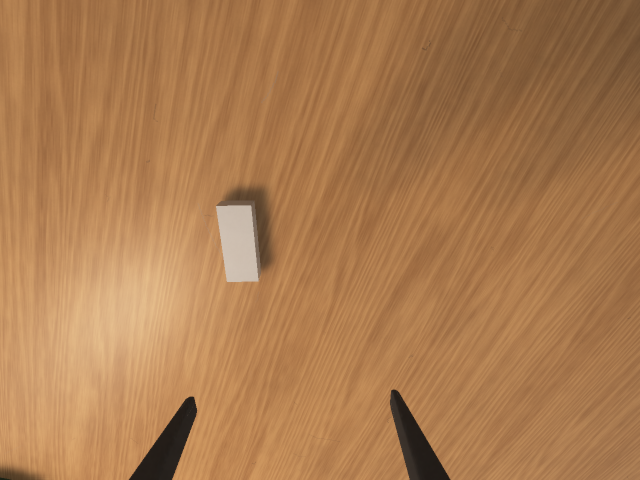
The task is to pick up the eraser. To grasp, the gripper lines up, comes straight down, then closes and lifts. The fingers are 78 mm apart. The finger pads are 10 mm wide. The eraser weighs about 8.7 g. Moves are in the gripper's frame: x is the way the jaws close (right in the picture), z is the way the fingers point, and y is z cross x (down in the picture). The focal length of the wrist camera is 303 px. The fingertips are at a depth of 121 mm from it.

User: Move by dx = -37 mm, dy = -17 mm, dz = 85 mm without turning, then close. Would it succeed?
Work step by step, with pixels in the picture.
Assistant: Open fingertips: (179, 268) and (302, 265)
Their height above the table: 7 mm
Way in: clear.
The fingers overlap it by 4 mm from their tips.
Width at the pads: 19 mm
Once gripped, the pads press on it head-on.
Weight: about 8.7 g
Center of mass: (240, 242), 17 mm horizontally from the middle of where it's gripped
The pads can hold that.
Answer: Yes

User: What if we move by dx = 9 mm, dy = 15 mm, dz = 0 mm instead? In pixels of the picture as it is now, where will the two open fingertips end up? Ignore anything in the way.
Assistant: (222, 428) and (408, 421)

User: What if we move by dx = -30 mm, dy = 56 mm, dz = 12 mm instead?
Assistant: (162, 463) and (317, 458)

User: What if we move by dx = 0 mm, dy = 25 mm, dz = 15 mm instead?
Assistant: (215, 413) and (379, 407)

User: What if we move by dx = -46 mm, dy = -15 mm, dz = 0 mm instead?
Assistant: (66, 379) and (274, 372)

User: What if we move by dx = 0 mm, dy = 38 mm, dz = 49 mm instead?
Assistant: (235, 377) and (366, 372)

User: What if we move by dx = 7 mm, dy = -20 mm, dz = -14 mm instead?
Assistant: (191, 397) and (425, 389)

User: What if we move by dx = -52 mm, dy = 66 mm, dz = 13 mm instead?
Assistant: (125, 476) and (276, 470)
